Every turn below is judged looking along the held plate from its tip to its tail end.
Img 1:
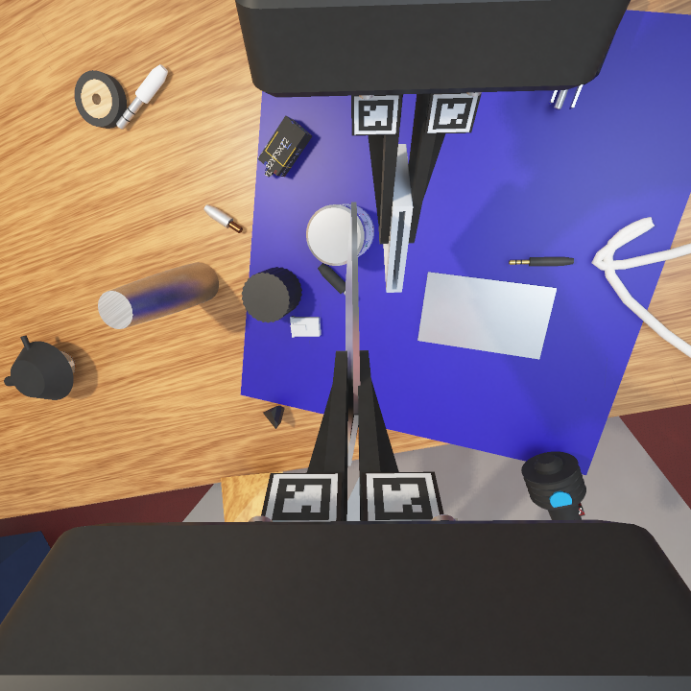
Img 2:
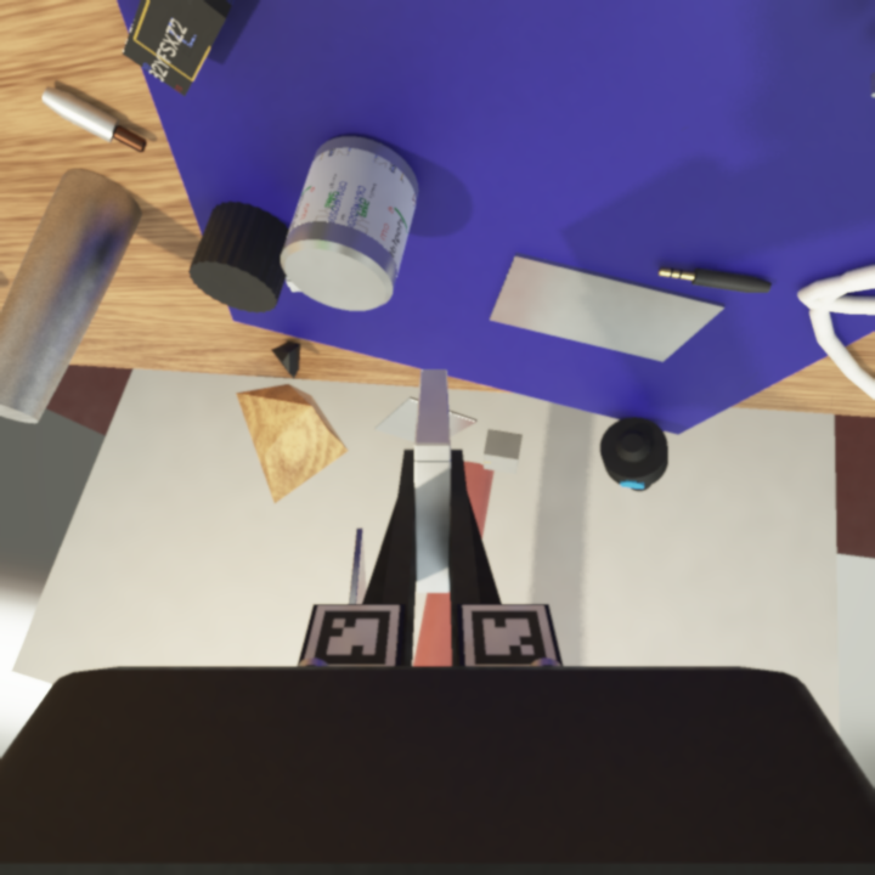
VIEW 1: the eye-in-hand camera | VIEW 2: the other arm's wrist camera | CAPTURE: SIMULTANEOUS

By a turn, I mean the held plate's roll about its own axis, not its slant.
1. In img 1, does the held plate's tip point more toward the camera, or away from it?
Away
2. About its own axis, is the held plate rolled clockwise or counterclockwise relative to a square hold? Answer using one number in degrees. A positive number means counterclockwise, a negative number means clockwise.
4.0
